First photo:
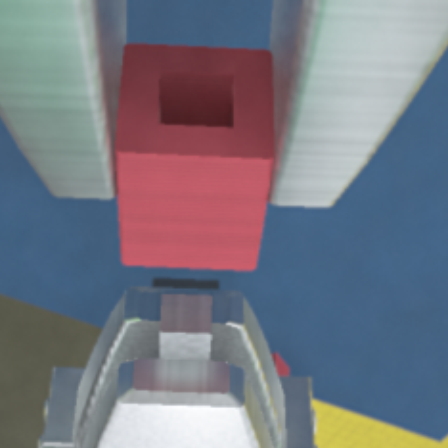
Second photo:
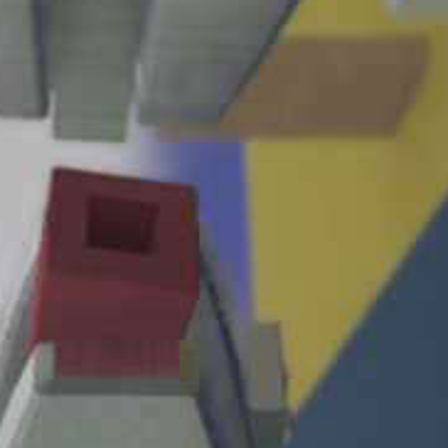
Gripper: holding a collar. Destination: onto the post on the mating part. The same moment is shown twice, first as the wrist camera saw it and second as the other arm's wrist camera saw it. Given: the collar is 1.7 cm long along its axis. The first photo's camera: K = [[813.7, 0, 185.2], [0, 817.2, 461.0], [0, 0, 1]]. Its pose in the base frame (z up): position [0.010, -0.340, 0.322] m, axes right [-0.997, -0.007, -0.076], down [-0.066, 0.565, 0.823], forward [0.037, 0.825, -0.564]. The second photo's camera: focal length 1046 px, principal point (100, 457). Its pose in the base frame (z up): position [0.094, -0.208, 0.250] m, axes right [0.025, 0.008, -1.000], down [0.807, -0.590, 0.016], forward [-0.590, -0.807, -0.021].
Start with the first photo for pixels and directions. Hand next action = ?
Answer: Tilt the collar's rear end 6° farther from the camera, pivoting on its leading end. Move the collar 3.8 mm closer to the camera. Then push it straight on.
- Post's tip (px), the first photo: (186, 313)
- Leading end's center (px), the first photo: (190, 217)
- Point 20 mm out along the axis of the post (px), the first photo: (191, 184)
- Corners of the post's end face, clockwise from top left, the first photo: (162, 293), (212, 295), (211, 334), (159, 332)
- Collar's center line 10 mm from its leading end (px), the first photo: (193, 150)
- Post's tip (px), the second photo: (90, 118)
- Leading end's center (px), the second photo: (124, 225)
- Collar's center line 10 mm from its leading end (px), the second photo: (107, 294)
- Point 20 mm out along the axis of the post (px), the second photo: (83, 279)
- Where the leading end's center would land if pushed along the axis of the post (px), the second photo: (133, 120)
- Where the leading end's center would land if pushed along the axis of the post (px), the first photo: (187, 291)
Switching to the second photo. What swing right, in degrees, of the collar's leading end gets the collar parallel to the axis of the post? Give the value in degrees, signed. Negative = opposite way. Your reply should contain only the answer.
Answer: -6
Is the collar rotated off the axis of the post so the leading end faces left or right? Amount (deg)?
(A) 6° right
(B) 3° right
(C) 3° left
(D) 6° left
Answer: A
